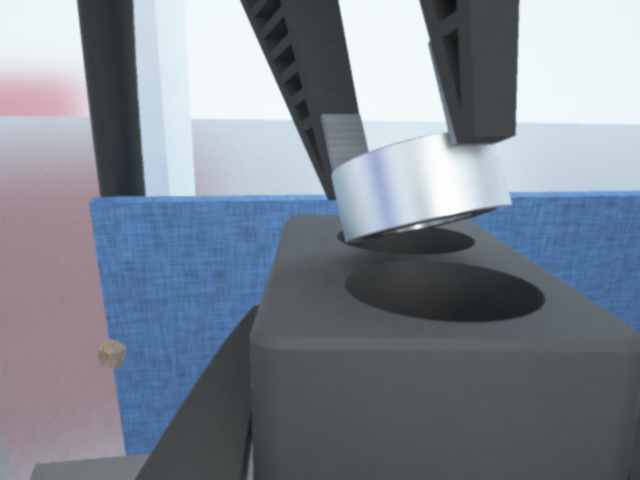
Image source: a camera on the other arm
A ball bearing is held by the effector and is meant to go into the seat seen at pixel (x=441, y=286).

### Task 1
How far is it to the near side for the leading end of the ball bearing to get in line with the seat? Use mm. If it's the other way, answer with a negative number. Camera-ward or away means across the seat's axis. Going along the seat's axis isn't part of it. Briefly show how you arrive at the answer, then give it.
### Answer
Leading end at (426, 224), seat at (441, 286)
Gap along the axis ≈ 9.6 mm
Pushed straight in, it lands at (424, 260)
Its miss has a component of 24.2 px to the far side
Scale that way ≈ 1.13 px/mm
Offset = 24.2 / 1.13 = 21.4 mm
Answer: 21.4
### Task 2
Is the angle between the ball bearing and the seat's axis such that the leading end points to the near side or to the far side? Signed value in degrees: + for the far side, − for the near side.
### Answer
-14
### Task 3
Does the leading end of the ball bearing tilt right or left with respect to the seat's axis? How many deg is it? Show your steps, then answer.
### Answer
Leading end at (426, 224)
10 mm back along its center line: (417, 187)
If it were straight, that would be at (428, 186)
The difference has a component of 10.9 px left
At about 3.96 px/mm, that's 10.9 / 3.96 = 2.8 mm
Its back end leans asin(2.8 / 10) = 16° that way, so its leading end points right
Answer: Right, 16 degrees
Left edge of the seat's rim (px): (346, 279)
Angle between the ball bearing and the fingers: 0 degrees
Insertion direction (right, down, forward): [-0.01, 0.97, 0.22]
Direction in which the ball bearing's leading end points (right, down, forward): [0.21, 0.98, -0.07]
